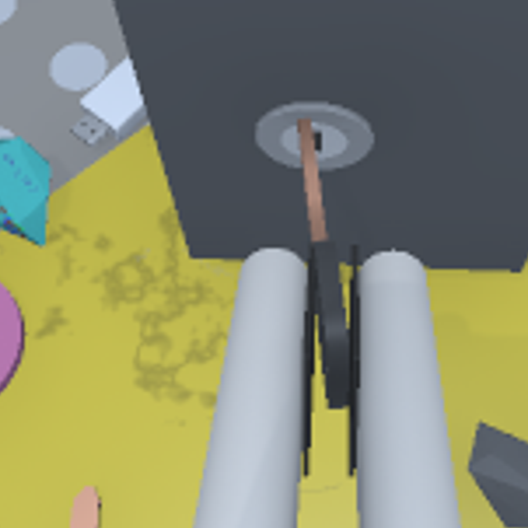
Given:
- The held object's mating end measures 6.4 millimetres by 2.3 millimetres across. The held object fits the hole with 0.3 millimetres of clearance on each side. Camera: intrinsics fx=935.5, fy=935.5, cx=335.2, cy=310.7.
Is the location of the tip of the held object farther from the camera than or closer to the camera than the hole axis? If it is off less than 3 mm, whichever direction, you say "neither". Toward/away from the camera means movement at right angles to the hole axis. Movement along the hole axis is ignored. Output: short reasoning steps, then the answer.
Tip at (303, 121), hole at (314, 141)
Gap along the axis ≈ 0.5 mm
Pushed straight in, it lands at (303, 119)
Its miss has a component of 21.0 px closer to the camera
Scale that way ≈ 2.95 px/mm
Offset = 21.0 / 2.95 = 7.1 mm
Answer: closer

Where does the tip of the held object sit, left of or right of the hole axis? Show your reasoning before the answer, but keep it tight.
Tip at (303, 121), hole at (314, 141)
Gap along the axis ≈ 0.5 mm
Pushed straight in, it lands at (303, 119)
Its miss has a component of 11.5 px left
Scale that way ≈ 5.5 px/mm
Offset = 11.5 / 5.5 = 2.1 mm
Answer: left

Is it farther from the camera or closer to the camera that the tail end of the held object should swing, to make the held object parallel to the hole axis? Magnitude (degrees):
farther, 10°

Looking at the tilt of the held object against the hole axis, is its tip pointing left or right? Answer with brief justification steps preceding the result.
Tip at (303, 121)
50 mm back along its center line: (337, 372)
If it were straight, that would be at (288, 392)
The difference has a component of 46.8 px right
At about 6.44 px/mm, that's 46.8 / 6.44 = 7.3 mm
Its tail end leans asin(7.3 / 50) = 8° that way, so its tip points left
Answer: left
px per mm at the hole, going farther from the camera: 2.8
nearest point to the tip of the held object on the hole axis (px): (314, 143)
